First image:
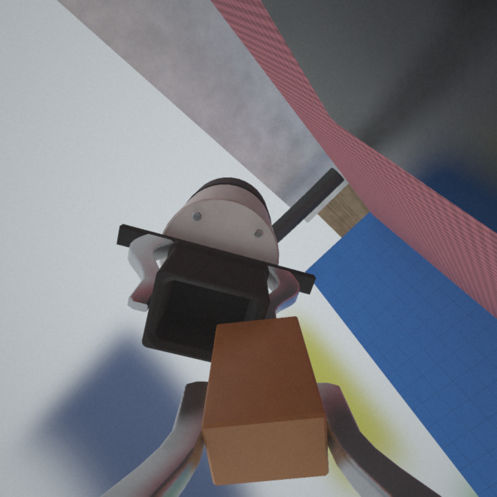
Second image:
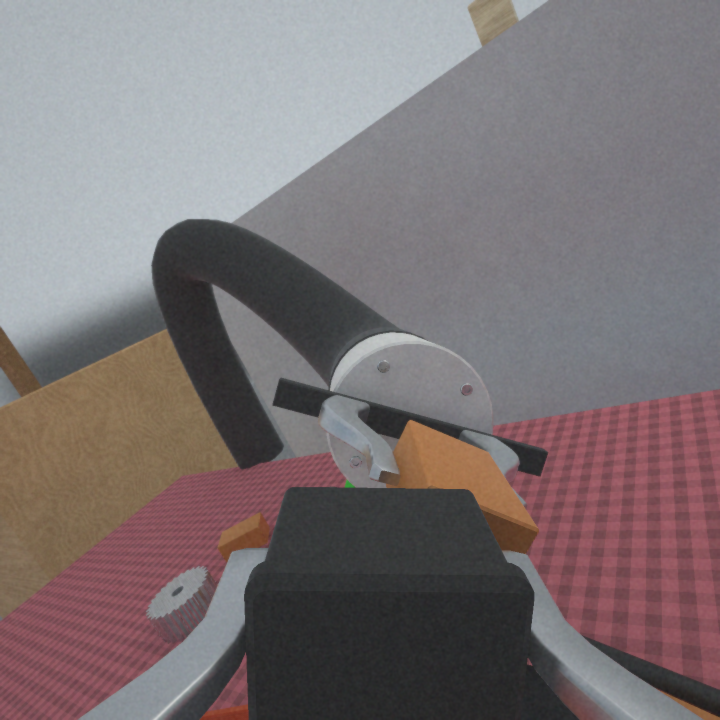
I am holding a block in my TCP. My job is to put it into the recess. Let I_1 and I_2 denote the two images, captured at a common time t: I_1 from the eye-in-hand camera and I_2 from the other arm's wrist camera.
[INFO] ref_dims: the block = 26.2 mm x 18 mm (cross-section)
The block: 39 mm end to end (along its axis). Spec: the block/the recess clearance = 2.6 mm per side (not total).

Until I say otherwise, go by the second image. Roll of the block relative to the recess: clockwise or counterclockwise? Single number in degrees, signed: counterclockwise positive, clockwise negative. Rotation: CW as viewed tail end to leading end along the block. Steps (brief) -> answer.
Across its leading end, its midline runs from (414, 522) to (519, 564)
Matched to the recess, that would run from (408, 542) to (525, 544)
So it's rolled about 23° counterclockwise
Answer: 23
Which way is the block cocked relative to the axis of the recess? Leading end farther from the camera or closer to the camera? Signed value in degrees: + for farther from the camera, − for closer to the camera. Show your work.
Leading end at (467, 543)
30 mm back along its center line: (441, 476)
If it were straight, that would be at (441, 478)
The difference has a component of 1.4 px closer to the camera
At about 3.34 px/mm, that's 1.4 / 3.34 = 0.4 mm
Its tail end leans asin(0.4 / 30) = 1° that way, so its leading end points farther from the camera
Answer: 1
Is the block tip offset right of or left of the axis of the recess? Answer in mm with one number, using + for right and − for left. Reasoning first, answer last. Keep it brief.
Leading end at (467, 543), recess at (377, 553)
Gap along the axis ≈ 3.0 mm
Pushed straight in, it lands at (470, 552)
Its miss has a component of 90.8 px right
Scale that way ≈ 4.87 px/mm
Offset = 90.8 / 4.87 = 18.6 mm
Answer: 18.6
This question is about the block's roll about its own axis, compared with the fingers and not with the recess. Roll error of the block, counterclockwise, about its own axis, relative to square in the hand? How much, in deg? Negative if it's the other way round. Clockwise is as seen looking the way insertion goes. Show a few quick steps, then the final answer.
Across its leading end, its midline runs from (414, 522) to (519, 564)
Square in the fingers, that would run from (411, 529) to (522, 557)
So it's rolled about 8° counterclockwise
Answer: 8
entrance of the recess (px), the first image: (204, 323)
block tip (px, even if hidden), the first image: (259, 342)
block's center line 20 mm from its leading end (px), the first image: (262, 387)
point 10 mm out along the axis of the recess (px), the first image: (200, 340)
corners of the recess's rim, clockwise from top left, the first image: (165, 280), (259, 304), (240, 362), (151, 341)
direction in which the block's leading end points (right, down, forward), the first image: [-0.01, -0.32, 0.95]
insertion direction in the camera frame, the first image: [-0.01, -0.31, 0.95]
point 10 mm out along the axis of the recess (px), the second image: (375, 526)
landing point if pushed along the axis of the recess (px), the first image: (259, 337)
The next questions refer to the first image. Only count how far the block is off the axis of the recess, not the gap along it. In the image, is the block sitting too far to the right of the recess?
Yes
